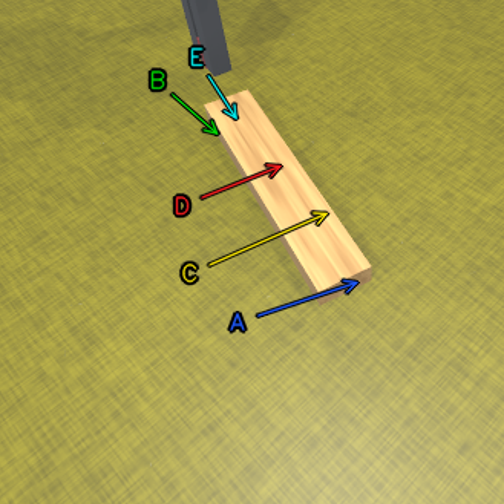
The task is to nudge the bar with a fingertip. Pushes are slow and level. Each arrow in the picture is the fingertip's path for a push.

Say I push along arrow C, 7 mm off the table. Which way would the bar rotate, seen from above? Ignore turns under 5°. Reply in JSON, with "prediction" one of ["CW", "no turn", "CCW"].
{"prediction": "CCW"}
